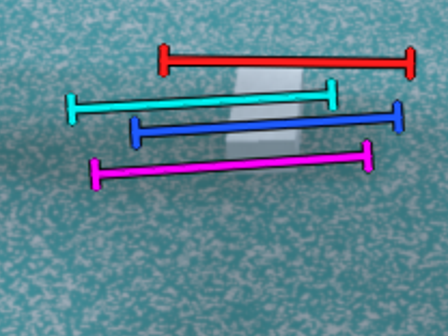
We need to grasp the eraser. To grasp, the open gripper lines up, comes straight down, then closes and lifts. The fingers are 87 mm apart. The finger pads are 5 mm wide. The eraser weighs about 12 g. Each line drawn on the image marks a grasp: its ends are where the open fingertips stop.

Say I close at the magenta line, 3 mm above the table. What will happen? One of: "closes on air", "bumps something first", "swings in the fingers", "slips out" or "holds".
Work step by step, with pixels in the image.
Open fingertips: (95, 174) and (367, 156)
Way in: clear.
The fingers overlap it by 9 mm from their tips.
They meet a corner or a slope.
That's too steep for friction to hold.
Answer: slips out
